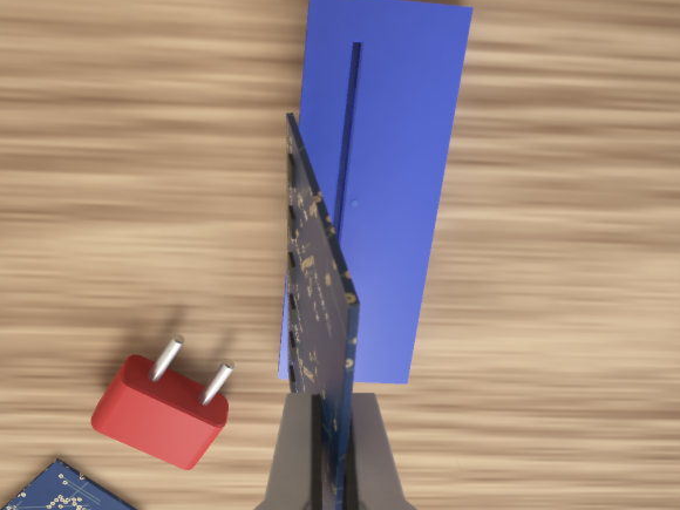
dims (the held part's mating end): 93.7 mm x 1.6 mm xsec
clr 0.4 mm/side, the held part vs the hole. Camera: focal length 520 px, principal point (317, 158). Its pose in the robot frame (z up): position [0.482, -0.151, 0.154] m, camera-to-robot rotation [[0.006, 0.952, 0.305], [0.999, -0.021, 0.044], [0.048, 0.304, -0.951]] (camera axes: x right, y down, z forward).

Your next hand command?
Swing the held part's rear end 7.0° left and 13.0° closer to the camera, pivoting on its leading end. Twist it 5.4° clockwise, as seen from its rear end. Move the held part 0.0161 m right and 0.0110 m closer to the camera. Then slide it straight in.
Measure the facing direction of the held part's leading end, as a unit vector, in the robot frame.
[-0.21, -0.14, -0.97]
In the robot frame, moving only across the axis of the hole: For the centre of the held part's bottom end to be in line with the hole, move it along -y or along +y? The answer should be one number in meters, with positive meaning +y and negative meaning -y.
0.0151
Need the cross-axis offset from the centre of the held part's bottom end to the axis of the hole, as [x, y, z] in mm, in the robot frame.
[-12.3, 15.1, 0.0]
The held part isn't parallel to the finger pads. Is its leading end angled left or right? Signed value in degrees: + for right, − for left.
-10.9
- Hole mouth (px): (339, 202)
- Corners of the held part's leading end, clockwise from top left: (286, 121), (292, 121), (292, 371), (288, 372)
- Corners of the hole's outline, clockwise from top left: (352, 48), (360, 49), (328, 330), (321, 330)
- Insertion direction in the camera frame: [-0.05, -0.30, 0.95]
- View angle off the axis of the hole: 23.1°
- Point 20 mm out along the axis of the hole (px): (346, 231)
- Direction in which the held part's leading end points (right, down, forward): [-0.19, -0.49, 0.85]
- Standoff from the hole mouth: 0.0158 m
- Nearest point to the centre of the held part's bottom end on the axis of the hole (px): (344, 224)
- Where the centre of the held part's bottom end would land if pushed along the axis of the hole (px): (290, 240)
